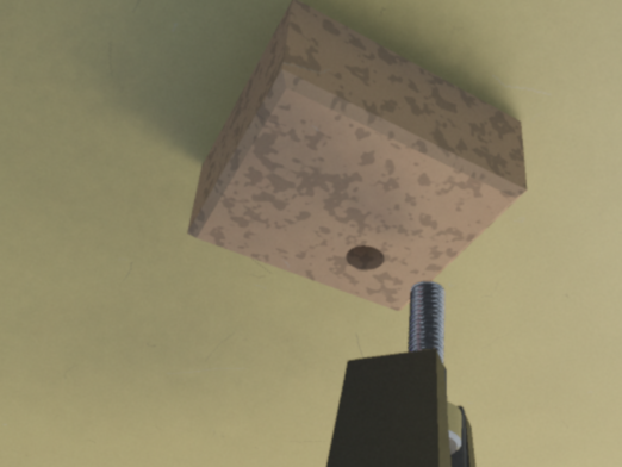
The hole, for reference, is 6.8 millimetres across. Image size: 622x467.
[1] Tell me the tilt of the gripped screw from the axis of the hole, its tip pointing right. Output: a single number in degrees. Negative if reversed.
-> 1.3
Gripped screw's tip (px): (427, 290)
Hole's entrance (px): (365, 258)
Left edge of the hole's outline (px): (345, 257)
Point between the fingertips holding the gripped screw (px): (414, 392)
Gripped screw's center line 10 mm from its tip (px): (426, 340)
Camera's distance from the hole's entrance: 13.9 cm
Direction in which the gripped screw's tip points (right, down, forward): [0.01, -0.85, 0.53]
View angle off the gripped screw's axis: 53.7 degrees
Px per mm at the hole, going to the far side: 3.6
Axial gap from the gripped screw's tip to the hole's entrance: 8.8 mm
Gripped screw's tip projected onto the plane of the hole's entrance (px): (427, 249)
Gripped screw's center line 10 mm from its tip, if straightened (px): (427, 340)
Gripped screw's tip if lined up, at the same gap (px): (362, 298)
